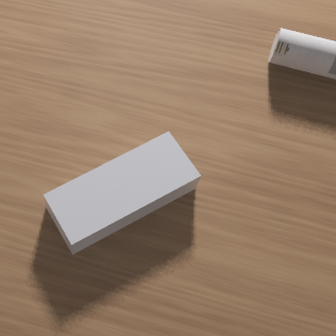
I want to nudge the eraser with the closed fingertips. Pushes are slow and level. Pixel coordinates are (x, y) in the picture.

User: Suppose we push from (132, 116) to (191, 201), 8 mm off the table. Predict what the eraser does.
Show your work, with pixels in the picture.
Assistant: In the picture, it goes mostly down.
The center of mass is at (121, 191).
The push's line passes right of the center of mass.
Pushing down, right of the center of mass, turns it clockwise.
Answer: It slides, and turns clockwise by about 55° (seen from above).
